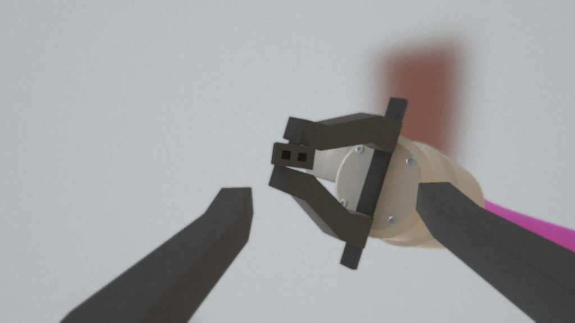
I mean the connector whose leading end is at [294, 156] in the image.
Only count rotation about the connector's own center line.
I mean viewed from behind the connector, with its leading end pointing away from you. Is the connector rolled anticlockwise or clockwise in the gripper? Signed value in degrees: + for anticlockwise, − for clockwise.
-9
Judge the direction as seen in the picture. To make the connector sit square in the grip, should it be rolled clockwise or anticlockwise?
Clockwise
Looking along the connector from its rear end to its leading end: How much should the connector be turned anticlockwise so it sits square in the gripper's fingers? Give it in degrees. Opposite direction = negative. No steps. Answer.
9
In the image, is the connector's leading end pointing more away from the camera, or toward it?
Toward
